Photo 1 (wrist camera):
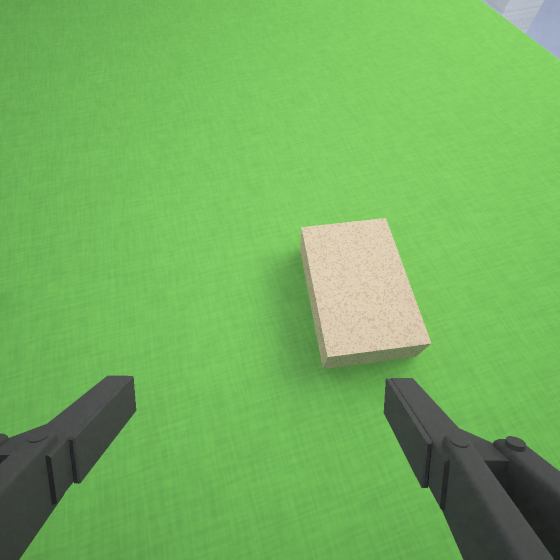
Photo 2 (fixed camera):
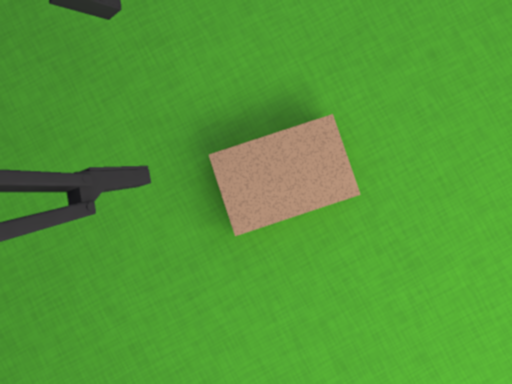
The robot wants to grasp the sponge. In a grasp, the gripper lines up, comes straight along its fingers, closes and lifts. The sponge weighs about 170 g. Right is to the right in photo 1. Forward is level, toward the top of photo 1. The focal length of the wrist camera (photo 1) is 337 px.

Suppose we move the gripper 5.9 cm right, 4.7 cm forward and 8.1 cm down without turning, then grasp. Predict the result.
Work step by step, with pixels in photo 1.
Open fingertips: (281, 344) and (429, 345)
Their height above the table: 2.0 cm
Way in: clear.
The fingers overlap it by 1.4 cm from their tips.
Width at the pads: 6.8 cm
Once gripped, the pads press on it head-on.
Weight: about 170 g
Center of mass: (356, 289)
The pads can hold that.
Answer: It's held firmly, and lifts cleanly.
